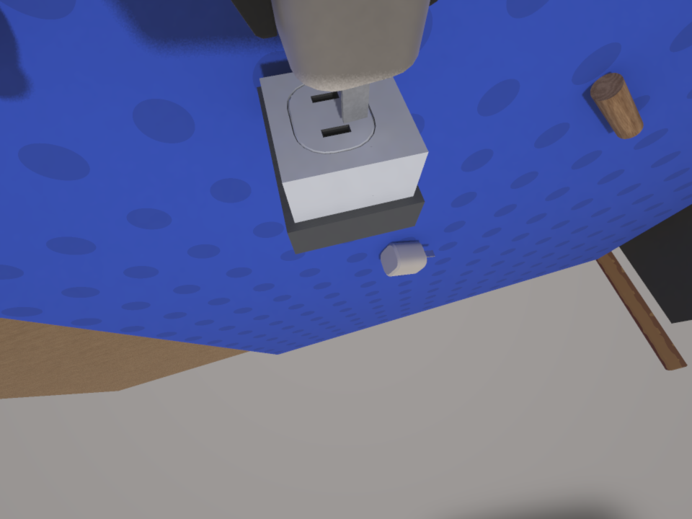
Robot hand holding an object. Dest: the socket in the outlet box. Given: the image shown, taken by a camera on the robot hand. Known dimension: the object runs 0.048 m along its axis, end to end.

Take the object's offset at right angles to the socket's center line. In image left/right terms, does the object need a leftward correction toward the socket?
Yes
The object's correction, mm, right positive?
-4.5 mm
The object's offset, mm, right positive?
4.5 mm
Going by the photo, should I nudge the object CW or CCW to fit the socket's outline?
Nudge it 3° CW.
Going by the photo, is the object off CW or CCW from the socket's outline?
It's off 3° CCW.
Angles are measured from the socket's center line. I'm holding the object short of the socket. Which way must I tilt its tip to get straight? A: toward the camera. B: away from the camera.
A
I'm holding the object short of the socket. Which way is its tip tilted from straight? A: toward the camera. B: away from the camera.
B
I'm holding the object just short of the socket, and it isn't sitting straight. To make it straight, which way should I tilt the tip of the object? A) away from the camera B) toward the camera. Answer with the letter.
B
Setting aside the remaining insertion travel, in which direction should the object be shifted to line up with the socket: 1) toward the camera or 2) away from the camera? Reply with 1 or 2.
1
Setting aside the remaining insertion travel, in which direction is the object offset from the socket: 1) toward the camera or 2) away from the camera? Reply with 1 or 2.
2
